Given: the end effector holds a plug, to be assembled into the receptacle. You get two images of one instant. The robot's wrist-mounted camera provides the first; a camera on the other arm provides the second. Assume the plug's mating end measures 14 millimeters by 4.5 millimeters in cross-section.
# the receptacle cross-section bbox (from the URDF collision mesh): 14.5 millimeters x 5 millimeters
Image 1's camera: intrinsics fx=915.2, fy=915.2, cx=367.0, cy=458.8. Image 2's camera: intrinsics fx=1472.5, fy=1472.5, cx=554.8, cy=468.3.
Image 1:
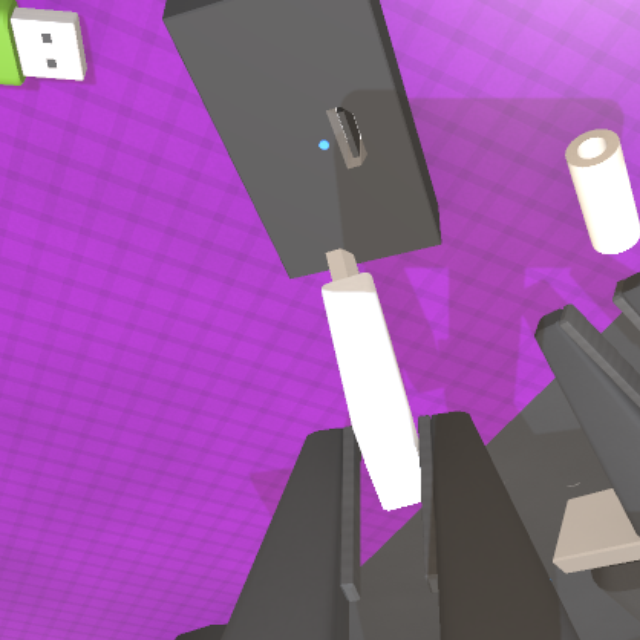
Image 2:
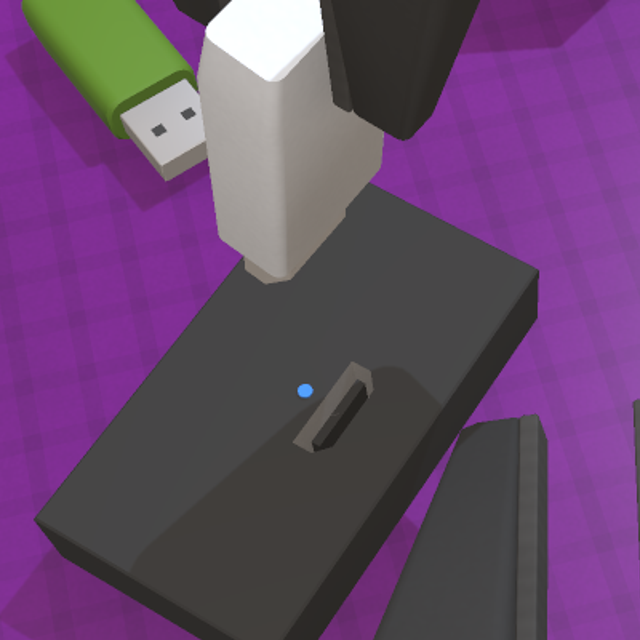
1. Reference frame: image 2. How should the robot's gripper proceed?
Swing the plug's tail end 5° to the left and 9° away from the viewer, pivoting on its tip. Turn it 4° anticlockwise, as seen from its tail end. Move the plug 0.5 mm to the left. Then push it straight in.
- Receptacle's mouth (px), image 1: (348, 137)
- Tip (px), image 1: (347, 276)
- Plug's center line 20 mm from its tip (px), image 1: (368, 358)
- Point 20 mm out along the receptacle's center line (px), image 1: (348, 201)
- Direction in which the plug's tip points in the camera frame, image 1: [-0.19, -0.80, 0.58]
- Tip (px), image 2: (301, 237)
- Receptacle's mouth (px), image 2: (337, 409)
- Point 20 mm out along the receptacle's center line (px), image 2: (320, 337)
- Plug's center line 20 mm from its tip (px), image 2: (300, 147)
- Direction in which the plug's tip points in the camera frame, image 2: [-0.16, 0.29, 0.94]
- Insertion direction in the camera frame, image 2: [-0.03, 0.41, 0.91]
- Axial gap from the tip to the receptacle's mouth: 41.6 mm
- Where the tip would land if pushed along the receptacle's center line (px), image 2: (341, 405)
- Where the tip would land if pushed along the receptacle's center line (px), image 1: (347, 134)
